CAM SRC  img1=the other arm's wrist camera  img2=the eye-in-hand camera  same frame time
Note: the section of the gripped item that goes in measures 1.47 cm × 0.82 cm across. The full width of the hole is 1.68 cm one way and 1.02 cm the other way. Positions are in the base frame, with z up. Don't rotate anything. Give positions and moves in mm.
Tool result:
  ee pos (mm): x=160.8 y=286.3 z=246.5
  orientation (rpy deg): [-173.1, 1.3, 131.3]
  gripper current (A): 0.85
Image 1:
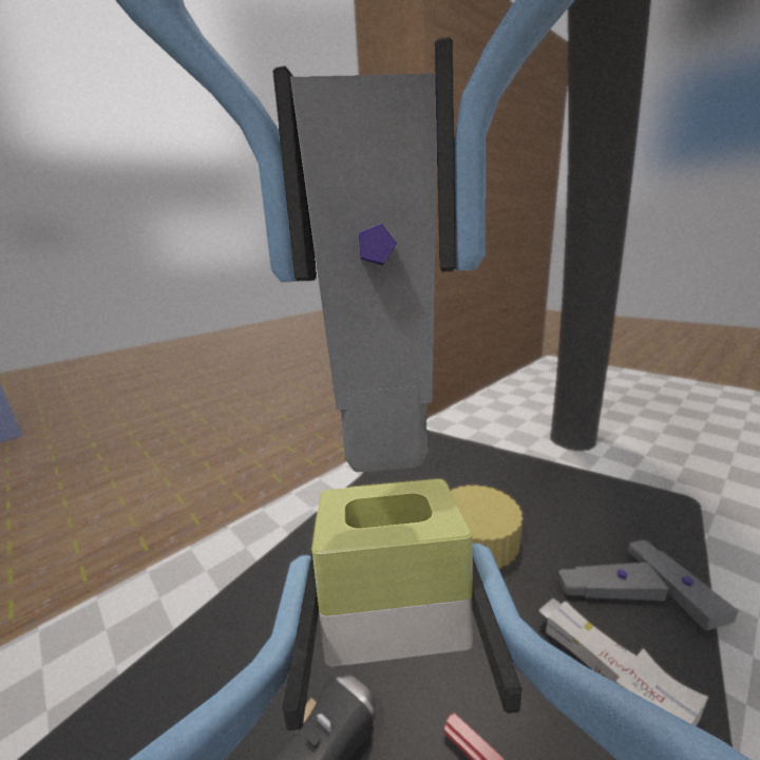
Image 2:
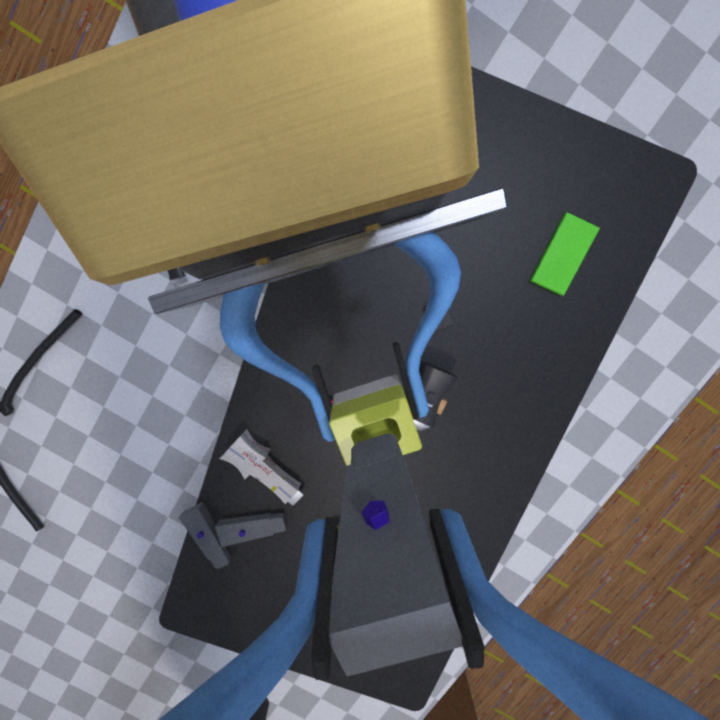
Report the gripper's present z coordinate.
246.5
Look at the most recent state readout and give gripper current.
0.85 A
